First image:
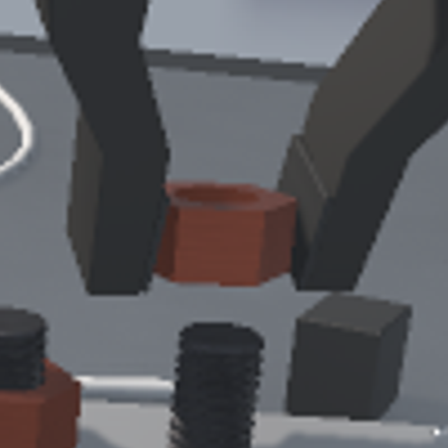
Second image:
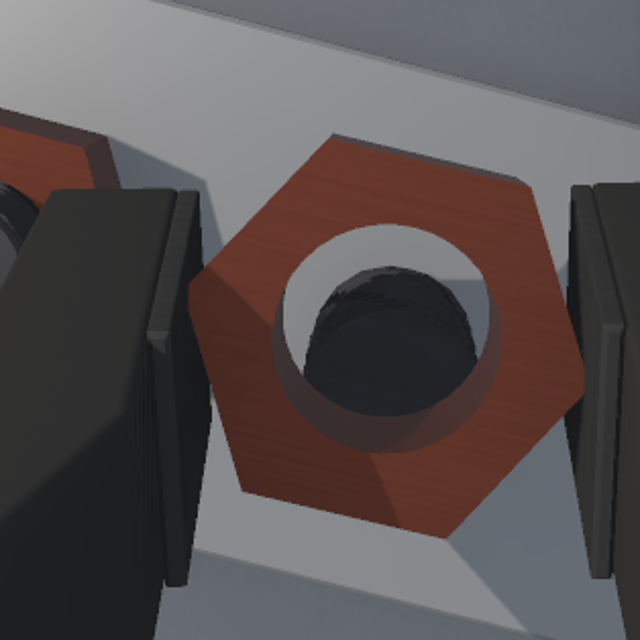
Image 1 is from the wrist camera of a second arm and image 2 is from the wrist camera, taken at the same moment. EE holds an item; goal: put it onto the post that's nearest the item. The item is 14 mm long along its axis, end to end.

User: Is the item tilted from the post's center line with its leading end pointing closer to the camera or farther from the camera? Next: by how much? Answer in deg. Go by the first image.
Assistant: closer, 3°
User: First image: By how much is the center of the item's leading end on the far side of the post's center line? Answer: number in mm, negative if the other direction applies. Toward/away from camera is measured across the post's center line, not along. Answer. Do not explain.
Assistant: 8.6
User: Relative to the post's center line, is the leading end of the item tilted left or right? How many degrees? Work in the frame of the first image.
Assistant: right, 1°
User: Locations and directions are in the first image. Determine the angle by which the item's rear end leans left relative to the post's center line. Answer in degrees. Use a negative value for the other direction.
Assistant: 1
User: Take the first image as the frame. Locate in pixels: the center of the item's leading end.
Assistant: [209, 268]
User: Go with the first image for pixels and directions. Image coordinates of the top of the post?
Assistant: [222, 334]
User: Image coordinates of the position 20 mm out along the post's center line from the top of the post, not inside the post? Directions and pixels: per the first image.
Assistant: [234, 227]
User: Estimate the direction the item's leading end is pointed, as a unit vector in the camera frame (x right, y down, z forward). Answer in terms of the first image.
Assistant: [-0.03, 0.93, 0.37]
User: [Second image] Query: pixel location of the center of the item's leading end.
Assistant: [386, 313]
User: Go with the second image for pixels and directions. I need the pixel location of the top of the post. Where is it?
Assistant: [392, 402]
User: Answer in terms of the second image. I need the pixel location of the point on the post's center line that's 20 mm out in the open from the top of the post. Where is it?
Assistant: [393, 467]
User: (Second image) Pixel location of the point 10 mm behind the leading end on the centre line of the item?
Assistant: [386, 331]
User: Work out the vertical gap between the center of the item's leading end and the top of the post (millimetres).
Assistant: 9.6 mm
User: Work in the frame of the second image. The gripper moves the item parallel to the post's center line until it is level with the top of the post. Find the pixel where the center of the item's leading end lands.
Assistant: [386, 292]
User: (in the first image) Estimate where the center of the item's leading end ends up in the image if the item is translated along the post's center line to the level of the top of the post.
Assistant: [203, 318]
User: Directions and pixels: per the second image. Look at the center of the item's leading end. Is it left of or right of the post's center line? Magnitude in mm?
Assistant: left, 0.5 mm
